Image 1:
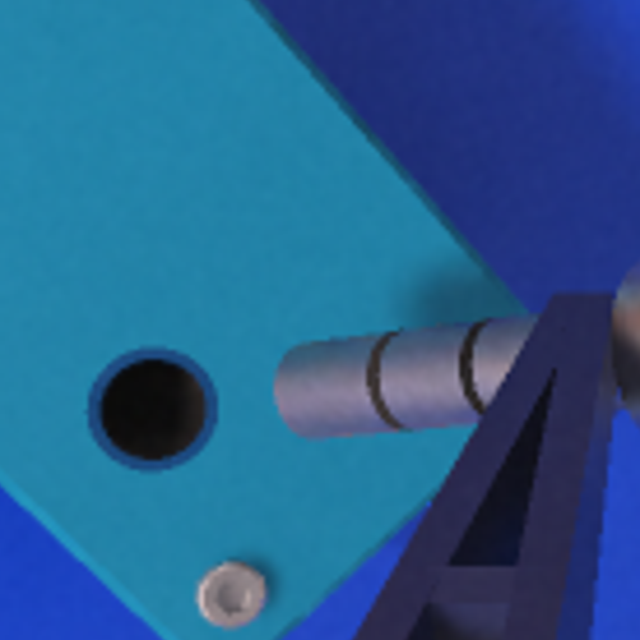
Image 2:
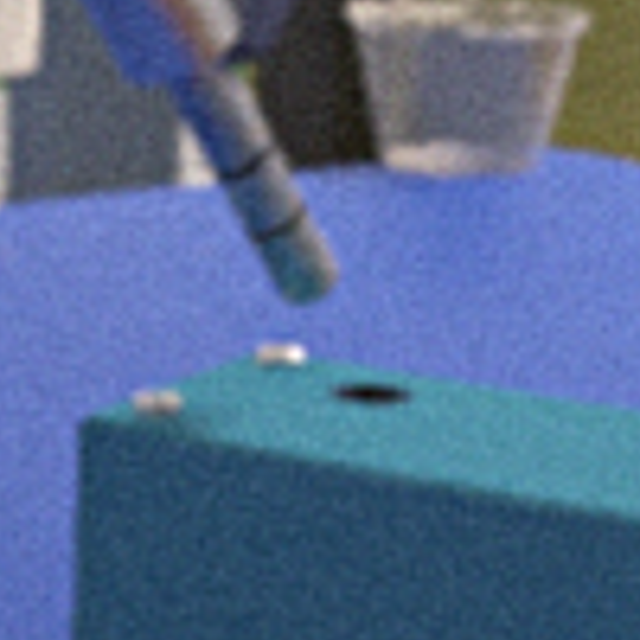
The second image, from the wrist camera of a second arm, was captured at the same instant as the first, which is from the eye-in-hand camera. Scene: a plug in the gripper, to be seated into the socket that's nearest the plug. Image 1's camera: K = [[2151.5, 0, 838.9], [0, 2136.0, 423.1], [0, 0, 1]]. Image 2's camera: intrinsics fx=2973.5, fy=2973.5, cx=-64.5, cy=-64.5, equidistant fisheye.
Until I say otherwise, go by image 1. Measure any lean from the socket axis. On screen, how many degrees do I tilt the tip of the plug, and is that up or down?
10°, up

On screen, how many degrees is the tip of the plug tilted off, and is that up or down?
10°, down

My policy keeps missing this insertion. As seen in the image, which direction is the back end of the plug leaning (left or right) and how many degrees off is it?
Right, 33 degrees

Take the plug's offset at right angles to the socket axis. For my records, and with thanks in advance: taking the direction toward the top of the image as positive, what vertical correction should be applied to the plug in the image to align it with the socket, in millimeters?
-2.4 mm

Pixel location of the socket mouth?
(153, 409)

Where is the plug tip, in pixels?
(300, 392)

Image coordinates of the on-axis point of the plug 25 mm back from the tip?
(604, 358)

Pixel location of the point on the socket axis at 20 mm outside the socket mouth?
(206, 460)

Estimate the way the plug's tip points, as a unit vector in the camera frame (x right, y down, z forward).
[-0.85, 0.07, 0.53]

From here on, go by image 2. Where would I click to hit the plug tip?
(313, 290)

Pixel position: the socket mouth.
(371, 394)

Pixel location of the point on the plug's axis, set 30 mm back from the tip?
(181, 45)

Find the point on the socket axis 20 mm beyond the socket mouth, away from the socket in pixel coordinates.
(380, 195)

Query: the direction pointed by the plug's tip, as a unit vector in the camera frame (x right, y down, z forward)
[0.46, 0.80, 0.38]

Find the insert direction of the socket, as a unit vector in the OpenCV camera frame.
[-0.02, 0.99, 0.10]

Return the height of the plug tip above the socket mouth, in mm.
11.4 mm

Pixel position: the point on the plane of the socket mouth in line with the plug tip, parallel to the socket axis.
(308, 404)

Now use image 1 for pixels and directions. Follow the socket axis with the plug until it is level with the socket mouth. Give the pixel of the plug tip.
(264, 368)

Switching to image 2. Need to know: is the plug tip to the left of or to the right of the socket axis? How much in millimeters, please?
left, 6.1 mm

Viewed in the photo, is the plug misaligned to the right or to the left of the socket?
Left
